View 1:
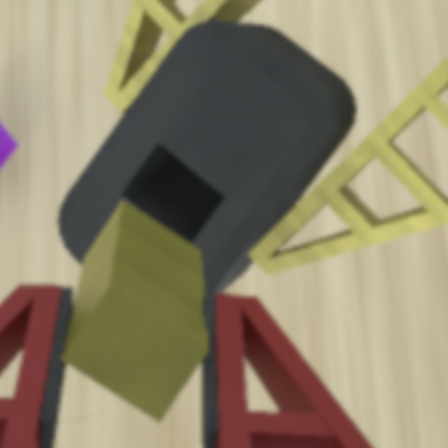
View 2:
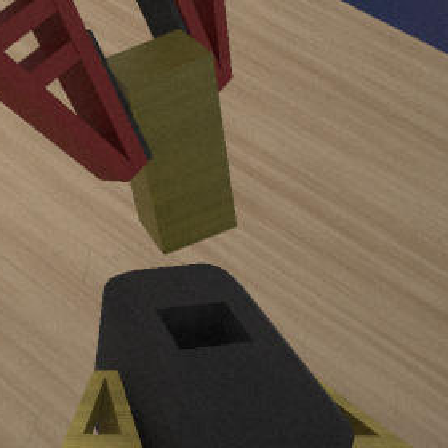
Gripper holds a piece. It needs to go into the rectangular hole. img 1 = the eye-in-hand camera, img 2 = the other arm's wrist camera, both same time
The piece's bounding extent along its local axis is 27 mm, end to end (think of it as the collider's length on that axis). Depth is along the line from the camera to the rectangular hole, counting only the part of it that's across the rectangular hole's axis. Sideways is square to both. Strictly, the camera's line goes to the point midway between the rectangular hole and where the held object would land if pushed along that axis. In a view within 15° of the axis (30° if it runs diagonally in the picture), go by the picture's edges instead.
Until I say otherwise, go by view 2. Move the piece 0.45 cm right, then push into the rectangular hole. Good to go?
Not yet. Tilt the piece's back end 13.6° right and 12.7° away from the camera, pivoting on its tip. Roll it 2.4° clockwise, as seen from its back end. Then make that move, and push it straight in.
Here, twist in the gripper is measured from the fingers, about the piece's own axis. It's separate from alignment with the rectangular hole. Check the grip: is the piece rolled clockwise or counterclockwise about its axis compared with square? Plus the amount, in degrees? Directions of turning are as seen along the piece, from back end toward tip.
clockwise, 30.2°
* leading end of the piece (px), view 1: (142, 253)
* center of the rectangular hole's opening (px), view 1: (172, 195)
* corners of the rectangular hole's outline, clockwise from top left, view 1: (158, 141), (225, 197), (186, 249), (120, 193)
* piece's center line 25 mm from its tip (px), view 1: (135, 346)
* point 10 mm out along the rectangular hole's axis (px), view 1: (147, 206)
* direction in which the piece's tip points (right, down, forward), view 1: [0.00, -0.06, 1.00]
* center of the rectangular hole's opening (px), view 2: (202, 324)
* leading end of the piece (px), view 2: (186, 223)
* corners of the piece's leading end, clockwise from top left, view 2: (138, 220), (207, 193), (237, 226), (163, 255)
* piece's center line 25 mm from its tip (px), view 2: (156, 70)
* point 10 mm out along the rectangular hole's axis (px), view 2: (213, 269)
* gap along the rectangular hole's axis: 1.64 cm
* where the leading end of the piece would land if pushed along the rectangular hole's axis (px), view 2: (170, 315)
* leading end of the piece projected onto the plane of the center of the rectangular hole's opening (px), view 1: (184, 230)
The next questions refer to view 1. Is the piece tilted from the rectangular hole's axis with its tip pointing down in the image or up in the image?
up
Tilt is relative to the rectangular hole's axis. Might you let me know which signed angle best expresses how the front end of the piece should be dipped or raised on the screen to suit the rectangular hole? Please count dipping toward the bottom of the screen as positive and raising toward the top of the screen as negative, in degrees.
+14.9°
